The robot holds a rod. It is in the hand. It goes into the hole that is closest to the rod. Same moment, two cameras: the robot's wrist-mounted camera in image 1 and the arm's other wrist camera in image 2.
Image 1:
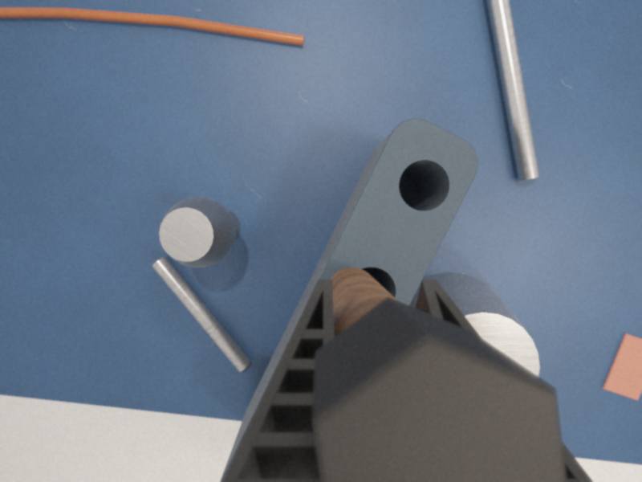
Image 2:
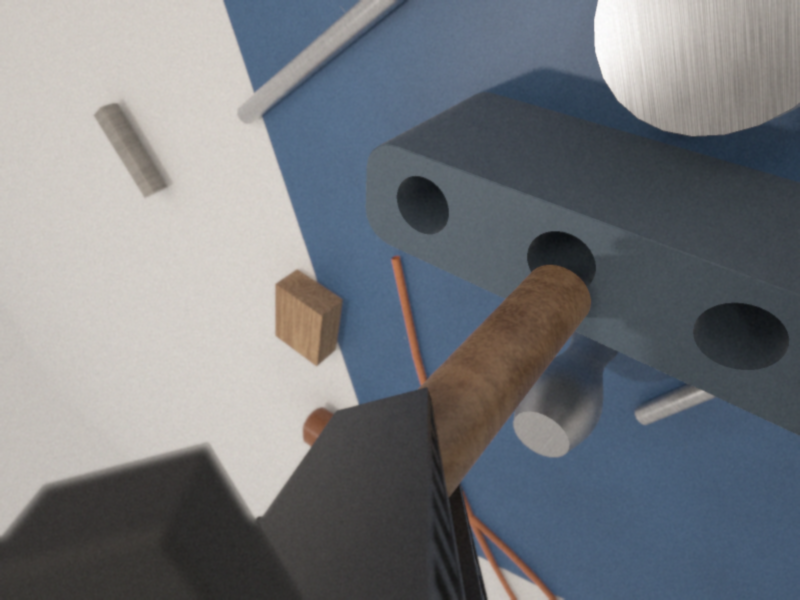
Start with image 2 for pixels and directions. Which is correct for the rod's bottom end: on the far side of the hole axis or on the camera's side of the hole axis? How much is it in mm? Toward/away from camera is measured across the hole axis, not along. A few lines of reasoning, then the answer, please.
Image 2: tip at (557, 295), hole at (560, 263)
Image 1: tip at (351, 292), hole at (371, 291)
Let g be the gap along the axis, d the offset away from image 2's camera, and s the offset to the right in image 2
s ≈ 4.1 mm
In image 2 it looks 6.5 mm out along the axis: 0.58 g + 0.81 d - 0.02 s = 6.5
In image 1 it looks -3.0 mm out along the axis: 0.23 g - 0.93 d + 0.3 s = -3.0
Solving: g = 3.7 mm, d = 5.5 mm
=> far side, 5.5 mm

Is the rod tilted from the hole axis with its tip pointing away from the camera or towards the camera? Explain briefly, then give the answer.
If it were straight, the rod would be seen about 38° from end-on
It's seen about 40° from end-on
Its rear end leans 40 - 38 = 2° away from the camera, so its tip points towards the camera
=> towards

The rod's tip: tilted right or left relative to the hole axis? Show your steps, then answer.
Tip at (557, 295)
30 mm back along its center line: (494, 368)
If it were straight, that would be at (500, 370)
The difference has a component of 6.1 px left
At about 5.03 px/mm, that's 6.1 / 5.03 = 1.2 mm
Its rear end leans asin(1.2 / 30) = 2° that way, so its tip points right
=> right
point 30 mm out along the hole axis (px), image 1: (384, 314)
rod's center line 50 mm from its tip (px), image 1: (370, 328)
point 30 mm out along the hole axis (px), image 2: (503, 332)
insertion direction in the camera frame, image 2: [0.58, -0.51, 0.64]
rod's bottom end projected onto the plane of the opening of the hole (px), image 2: (562, 287)
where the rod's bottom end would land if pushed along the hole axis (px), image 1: (350, 289)
